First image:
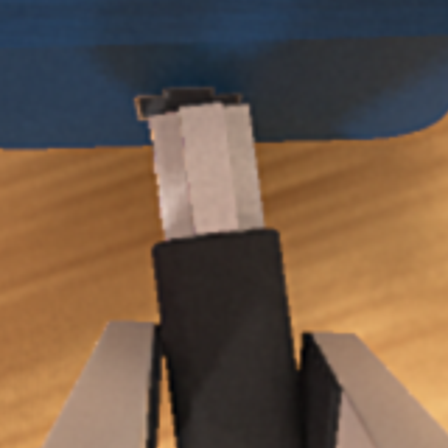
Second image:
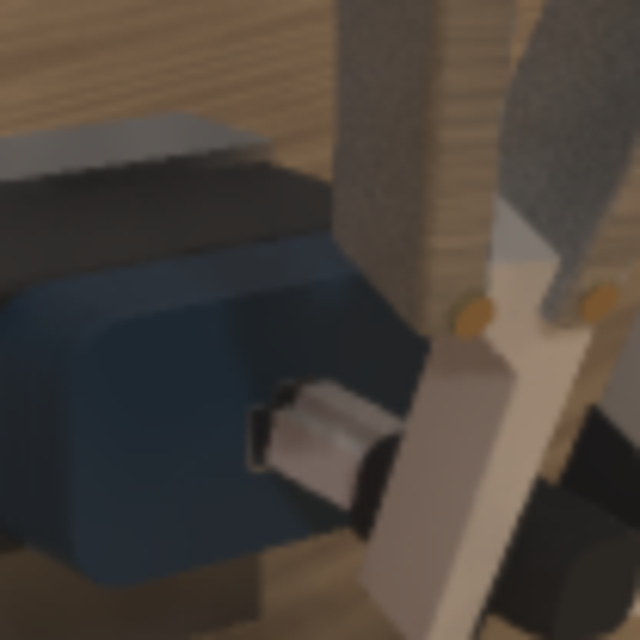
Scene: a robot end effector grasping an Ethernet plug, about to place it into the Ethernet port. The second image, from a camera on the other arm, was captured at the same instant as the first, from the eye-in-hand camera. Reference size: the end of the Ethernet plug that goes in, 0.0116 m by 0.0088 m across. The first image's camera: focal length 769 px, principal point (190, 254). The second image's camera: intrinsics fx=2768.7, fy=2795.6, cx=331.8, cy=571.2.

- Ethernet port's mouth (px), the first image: (188, 107)
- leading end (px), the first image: (197, 114)
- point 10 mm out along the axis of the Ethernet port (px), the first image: (190, 186)
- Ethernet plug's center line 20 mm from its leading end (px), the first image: (218, 278)
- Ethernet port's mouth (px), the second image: (291, 430)
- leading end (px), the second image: (304, 427)
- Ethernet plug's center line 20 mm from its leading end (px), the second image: (429, 496)
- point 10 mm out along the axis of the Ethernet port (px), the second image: (346, 454)
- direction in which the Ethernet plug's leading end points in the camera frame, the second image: [-0.70, -0.41, 0.58]
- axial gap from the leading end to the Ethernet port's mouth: 1 mm
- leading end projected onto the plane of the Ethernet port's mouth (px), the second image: (298, 424)
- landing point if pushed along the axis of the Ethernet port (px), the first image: (197, 105)

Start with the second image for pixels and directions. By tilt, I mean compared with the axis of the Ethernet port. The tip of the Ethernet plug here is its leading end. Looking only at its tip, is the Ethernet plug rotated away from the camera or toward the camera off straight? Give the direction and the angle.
Toward the camera, 9°

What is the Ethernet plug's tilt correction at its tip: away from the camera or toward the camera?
The tip needs 9° away from the camera.

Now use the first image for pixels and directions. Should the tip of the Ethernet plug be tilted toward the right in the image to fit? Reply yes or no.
yes

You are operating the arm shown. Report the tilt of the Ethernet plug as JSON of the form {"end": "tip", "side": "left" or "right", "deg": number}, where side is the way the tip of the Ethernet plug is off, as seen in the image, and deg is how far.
{"end": "tip", "side": "left", "deg": 5}
